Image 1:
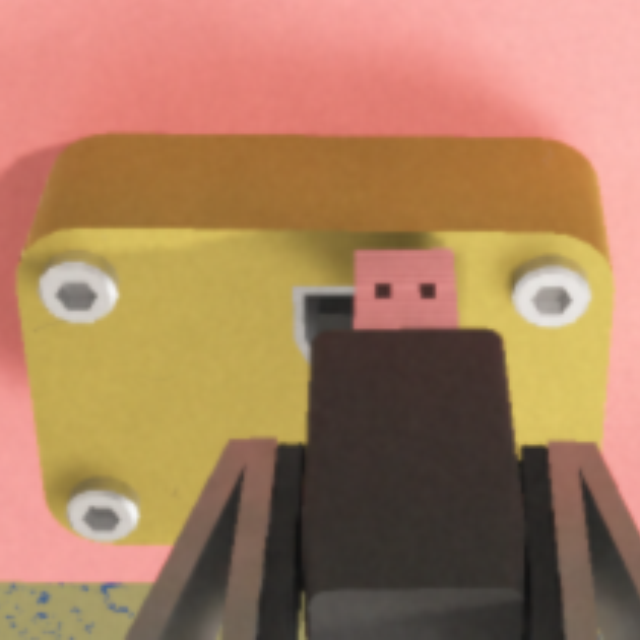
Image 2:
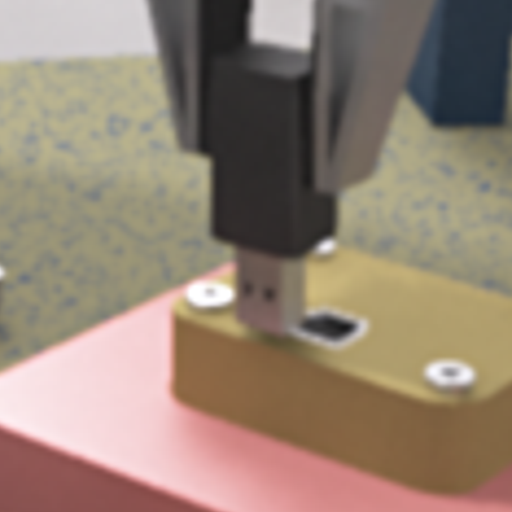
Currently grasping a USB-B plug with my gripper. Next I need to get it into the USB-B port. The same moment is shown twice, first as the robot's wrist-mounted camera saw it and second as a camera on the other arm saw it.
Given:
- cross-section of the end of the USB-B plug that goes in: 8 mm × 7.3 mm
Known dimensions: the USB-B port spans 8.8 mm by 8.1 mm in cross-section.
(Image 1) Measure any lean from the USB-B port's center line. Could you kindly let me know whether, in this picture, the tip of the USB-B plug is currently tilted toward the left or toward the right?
The tip is tilted toward the left.
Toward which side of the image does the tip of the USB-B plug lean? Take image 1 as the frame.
Left
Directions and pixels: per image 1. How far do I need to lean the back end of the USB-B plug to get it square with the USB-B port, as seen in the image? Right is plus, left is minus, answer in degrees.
-1.8°
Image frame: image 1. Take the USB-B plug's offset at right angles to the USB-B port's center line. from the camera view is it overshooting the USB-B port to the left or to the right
to the right
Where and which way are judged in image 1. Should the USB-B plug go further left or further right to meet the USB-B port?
left
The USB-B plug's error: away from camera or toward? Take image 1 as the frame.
Toward the camera.
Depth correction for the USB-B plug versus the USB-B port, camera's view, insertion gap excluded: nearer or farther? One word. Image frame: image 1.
farther
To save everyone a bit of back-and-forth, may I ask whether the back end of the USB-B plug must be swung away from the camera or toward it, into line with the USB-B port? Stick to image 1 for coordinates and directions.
Away
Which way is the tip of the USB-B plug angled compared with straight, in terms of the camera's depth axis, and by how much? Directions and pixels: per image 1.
Away from the camera, 2.9°
